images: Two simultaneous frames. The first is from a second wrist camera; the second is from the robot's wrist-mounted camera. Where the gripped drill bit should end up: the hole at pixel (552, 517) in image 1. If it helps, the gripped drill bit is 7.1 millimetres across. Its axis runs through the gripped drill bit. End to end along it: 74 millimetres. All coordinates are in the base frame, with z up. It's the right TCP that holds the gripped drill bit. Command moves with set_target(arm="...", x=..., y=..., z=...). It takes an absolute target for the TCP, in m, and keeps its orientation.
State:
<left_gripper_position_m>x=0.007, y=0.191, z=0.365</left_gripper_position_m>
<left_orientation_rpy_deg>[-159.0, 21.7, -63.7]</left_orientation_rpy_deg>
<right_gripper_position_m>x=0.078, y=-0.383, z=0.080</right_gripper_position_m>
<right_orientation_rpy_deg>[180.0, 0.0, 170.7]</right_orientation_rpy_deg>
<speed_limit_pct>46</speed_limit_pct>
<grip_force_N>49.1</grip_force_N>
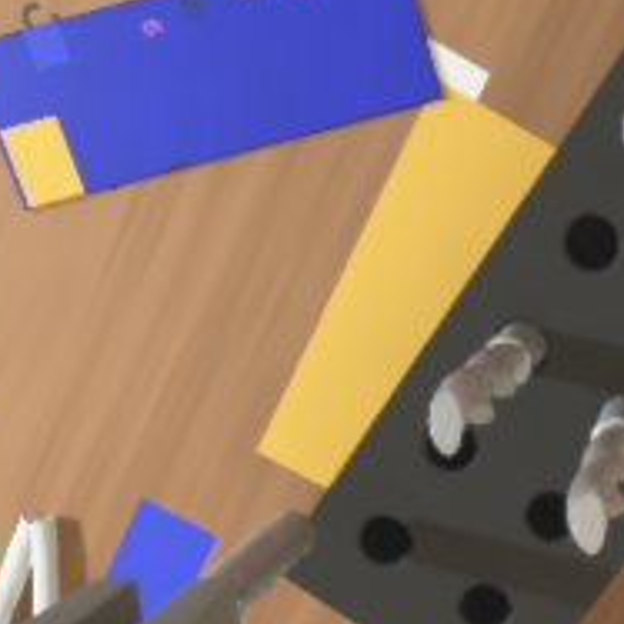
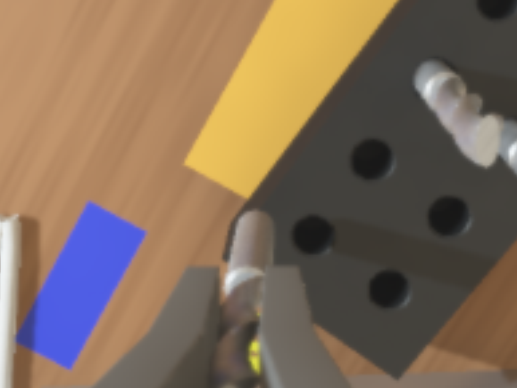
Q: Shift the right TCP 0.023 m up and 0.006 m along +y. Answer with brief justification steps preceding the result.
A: Now at x=0.078, y=-0.383, z=0.080
Move by x=0.000, y=0.006, z=0.023
x: 0.078 + 0.000 = 0.078
y: -0.383 + 0.006 = -0.377
z: 0.080 + 0.023 = 0.103
Answer: set_target(arm="right", x=0.078, y=-0.377, z=0.103)
